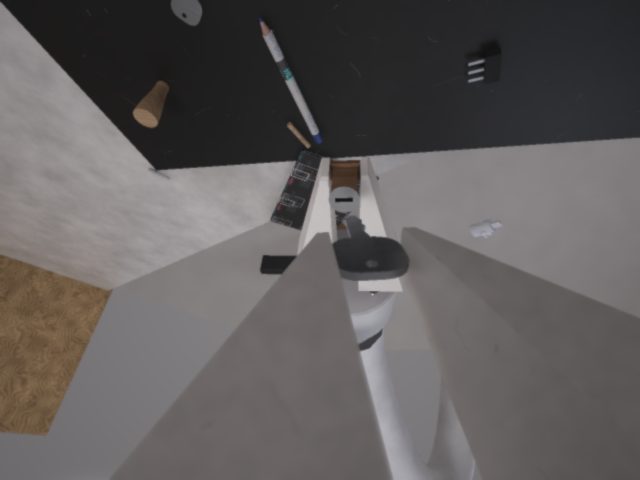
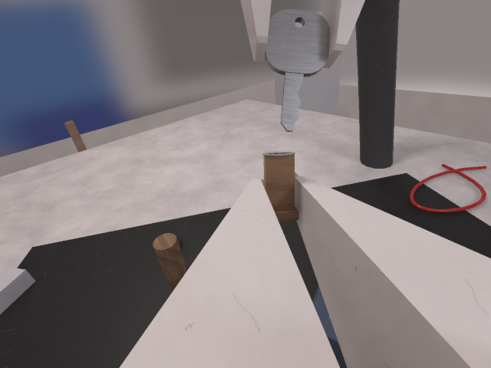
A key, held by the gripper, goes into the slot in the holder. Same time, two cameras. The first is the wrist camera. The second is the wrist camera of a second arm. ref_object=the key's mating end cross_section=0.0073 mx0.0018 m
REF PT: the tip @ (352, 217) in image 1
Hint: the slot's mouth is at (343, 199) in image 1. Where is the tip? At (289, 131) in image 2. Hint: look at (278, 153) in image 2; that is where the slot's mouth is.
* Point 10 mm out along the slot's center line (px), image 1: (343, 213)
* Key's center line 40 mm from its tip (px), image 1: (371, 265)
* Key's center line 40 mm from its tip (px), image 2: (298, 28)
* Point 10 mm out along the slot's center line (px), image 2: (278, 128)
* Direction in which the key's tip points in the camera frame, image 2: [-0.09, 1.00, -0.02]
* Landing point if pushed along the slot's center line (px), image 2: (289, 153)
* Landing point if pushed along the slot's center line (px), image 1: (353, 205)
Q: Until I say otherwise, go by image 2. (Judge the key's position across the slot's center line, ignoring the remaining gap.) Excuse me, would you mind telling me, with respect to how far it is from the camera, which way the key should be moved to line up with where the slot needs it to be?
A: Farther from the camera
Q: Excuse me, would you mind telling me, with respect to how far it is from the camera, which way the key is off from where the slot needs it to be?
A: Too near the camera
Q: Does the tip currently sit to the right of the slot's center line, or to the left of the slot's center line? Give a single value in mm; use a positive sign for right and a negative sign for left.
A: 4.4
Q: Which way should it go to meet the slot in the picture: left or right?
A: Left
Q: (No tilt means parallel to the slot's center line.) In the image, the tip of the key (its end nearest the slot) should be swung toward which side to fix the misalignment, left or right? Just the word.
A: right
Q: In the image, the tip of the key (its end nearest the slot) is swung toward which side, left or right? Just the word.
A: left
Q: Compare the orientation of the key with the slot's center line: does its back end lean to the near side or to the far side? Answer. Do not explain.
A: Far side
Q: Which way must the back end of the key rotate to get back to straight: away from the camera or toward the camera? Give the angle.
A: Toward the camera, 17°
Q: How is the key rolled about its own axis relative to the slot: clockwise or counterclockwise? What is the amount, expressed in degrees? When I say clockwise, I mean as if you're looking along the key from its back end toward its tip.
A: Clockwise, 1 degree
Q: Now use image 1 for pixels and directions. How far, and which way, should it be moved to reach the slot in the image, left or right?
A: 4.0 mm left
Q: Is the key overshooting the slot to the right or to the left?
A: right
